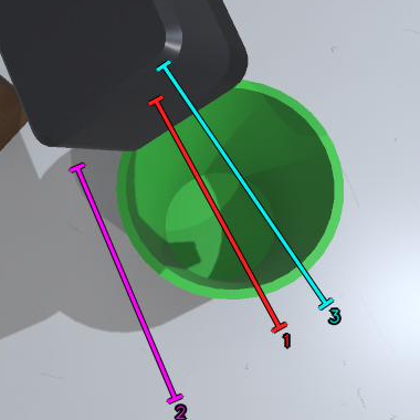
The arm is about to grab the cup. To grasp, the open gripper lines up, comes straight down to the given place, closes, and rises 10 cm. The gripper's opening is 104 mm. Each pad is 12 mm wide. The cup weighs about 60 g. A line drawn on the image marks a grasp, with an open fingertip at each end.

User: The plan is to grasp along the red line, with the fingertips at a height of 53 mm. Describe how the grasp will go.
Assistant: It's held firmly, and lifts cleanly.
